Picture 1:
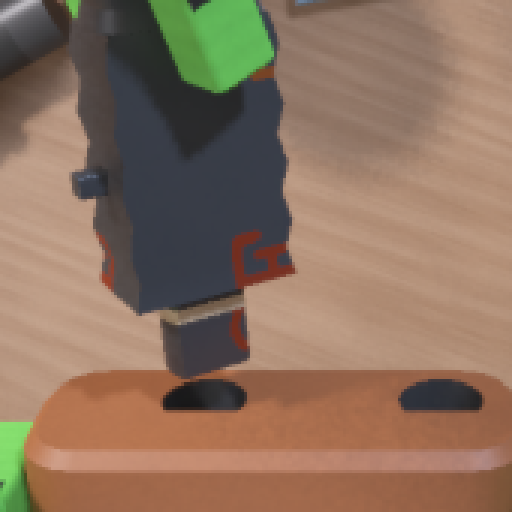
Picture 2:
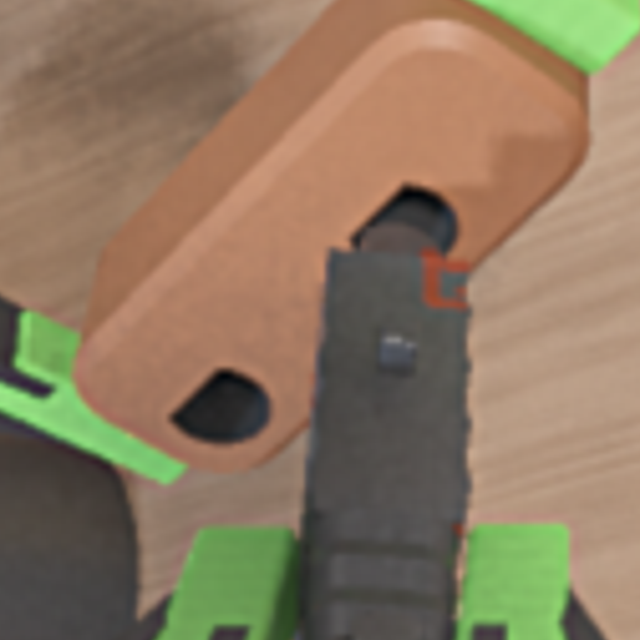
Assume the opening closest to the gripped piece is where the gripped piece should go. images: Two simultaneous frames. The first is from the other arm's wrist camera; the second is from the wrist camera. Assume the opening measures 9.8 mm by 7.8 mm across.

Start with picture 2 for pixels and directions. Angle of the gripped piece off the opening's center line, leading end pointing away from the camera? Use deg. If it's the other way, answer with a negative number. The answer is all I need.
2
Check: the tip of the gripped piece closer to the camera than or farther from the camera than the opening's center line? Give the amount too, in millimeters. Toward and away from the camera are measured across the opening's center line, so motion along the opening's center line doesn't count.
Farther, 0.4 mm
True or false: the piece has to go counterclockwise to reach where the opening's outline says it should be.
False.
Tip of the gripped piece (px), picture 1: (207, 362)
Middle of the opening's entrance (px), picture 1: (204, 399)
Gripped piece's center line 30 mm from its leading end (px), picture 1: (180, 105)
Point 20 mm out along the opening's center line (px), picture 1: (193, 237)
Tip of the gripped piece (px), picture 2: (391, 266)
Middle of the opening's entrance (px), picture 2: (402, 227)
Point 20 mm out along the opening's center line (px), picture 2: (392, 381)
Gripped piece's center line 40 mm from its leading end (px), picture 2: (376, 609)
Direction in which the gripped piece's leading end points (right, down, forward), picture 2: [-0.06, -0.60, 0.80]
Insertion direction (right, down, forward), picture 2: [-0.04, -0.62, 0.78]
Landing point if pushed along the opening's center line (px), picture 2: (393, 230)
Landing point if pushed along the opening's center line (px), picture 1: (210, 401)
